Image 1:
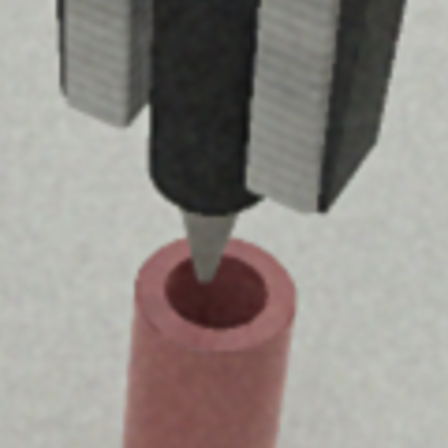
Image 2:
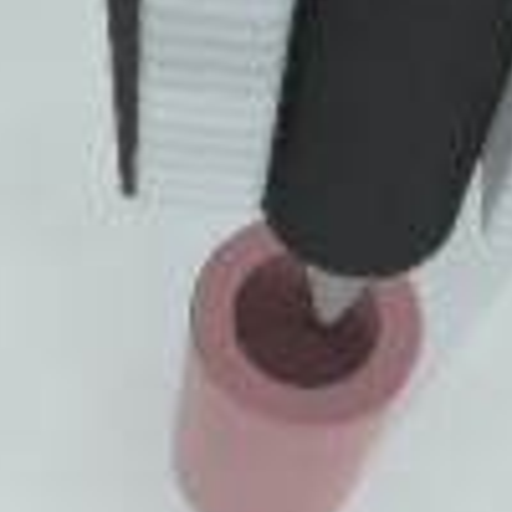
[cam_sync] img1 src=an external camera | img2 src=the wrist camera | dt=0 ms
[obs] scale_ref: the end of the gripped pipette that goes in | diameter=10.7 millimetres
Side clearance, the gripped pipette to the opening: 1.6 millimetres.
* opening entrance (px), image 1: [216, 290]
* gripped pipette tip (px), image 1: [205, 276]
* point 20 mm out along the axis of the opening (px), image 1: [228, 180]
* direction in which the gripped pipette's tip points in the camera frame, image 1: [-0.03, 0.76, 0.65]
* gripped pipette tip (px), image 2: [328, 311]
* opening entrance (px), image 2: [306, 318]
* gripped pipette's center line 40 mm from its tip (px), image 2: [392, 57]
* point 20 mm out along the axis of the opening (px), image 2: [334, 229]
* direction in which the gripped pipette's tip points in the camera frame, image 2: [-0.05, 0.46, 0.89]
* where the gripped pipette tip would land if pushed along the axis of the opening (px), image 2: [325, 318]
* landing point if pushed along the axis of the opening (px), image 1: [204, 285]
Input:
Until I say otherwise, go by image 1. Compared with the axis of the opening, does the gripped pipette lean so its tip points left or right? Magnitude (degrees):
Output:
right, 1°
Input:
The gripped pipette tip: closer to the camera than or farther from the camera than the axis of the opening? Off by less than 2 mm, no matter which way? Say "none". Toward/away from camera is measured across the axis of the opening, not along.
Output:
none
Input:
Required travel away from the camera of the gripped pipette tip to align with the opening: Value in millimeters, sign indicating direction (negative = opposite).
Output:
-0.6
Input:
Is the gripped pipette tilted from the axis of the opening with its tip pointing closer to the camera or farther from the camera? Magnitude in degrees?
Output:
farther, 5°
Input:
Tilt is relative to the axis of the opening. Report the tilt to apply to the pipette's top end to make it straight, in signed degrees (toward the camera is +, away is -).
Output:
-5°
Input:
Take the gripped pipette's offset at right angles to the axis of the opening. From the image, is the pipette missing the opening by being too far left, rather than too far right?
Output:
Yes
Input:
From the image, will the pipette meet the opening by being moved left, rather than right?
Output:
No
